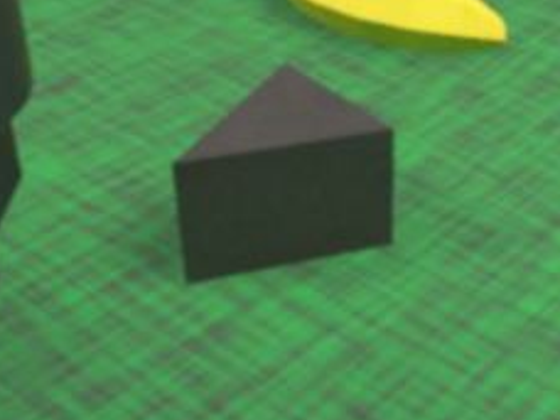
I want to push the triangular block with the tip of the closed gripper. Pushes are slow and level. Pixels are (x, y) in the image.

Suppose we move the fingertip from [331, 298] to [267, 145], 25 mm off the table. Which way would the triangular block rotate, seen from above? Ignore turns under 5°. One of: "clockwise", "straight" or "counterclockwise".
clockwise
